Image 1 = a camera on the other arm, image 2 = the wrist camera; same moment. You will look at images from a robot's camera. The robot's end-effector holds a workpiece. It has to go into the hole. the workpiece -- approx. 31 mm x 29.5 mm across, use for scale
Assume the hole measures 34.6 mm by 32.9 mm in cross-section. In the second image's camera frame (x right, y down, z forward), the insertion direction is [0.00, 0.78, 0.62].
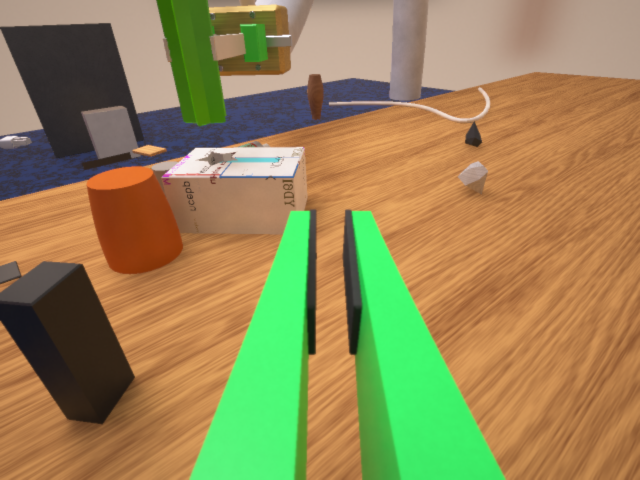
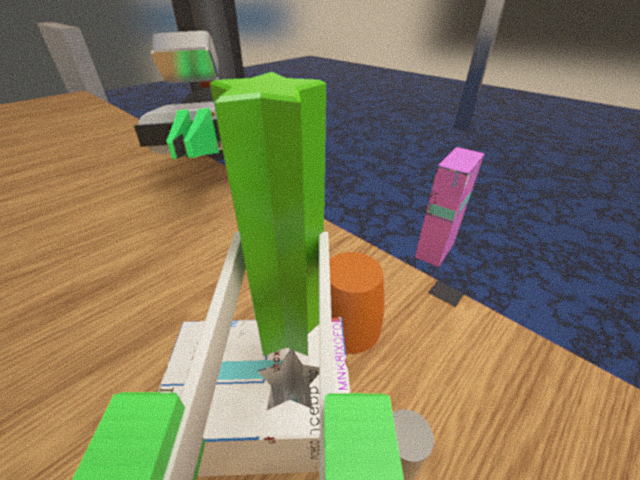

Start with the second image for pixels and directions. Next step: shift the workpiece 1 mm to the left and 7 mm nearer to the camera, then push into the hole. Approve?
Not yet. Roll the workpiece 2 deg anticlockwise, as seen from its tail end. Then make that move, and guide it straight in.
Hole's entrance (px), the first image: (218, 157)
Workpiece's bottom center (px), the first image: (207, 121)
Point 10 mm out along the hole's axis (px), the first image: (216, 145)
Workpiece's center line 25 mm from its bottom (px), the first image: (200, 83)
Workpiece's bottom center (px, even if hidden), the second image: (288, 331)
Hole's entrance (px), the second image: (290, 379)
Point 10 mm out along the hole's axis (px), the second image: (289, 368)
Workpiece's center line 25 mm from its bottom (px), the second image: (284, 294)
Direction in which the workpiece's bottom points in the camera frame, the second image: [0.00, 0.78, 0.62]
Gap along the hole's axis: 29 mm
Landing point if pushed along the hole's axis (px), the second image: (291, 366)
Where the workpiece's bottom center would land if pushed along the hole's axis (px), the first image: (215, 160)
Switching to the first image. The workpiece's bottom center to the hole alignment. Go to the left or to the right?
Right
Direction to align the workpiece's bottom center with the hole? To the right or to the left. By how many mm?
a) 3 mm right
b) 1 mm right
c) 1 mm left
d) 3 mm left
a
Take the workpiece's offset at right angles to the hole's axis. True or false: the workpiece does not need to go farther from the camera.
False
